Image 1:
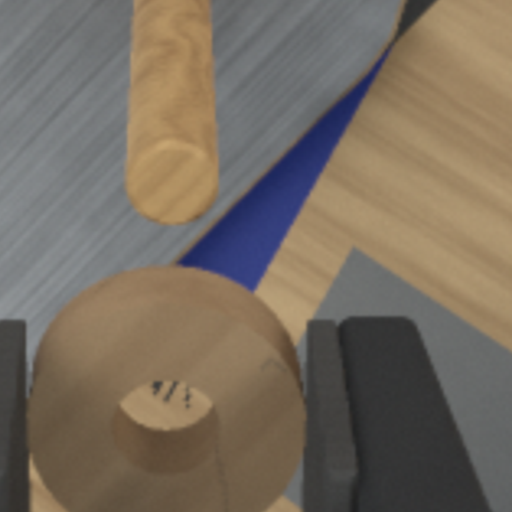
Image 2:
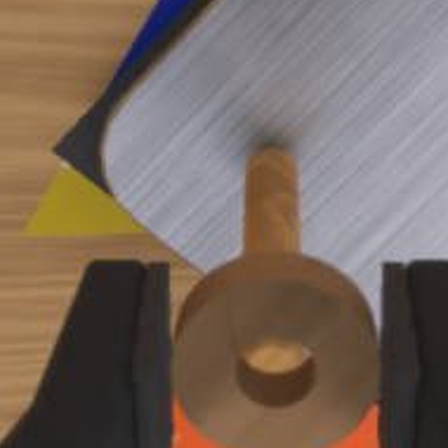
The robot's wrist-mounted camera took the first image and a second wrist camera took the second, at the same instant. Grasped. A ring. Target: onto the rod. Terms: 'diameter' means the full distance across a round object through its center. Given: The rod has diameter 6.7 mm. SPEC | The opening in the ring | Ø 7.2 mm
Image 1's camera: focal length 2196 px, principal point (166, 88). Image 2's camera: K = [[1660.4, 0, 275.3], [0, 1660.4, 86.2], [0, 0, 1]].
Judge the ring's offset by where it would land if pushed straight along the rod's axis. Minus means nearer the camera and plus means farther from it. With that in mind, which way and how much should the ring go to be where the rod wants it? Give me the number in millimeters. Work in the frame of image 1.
-10 mm
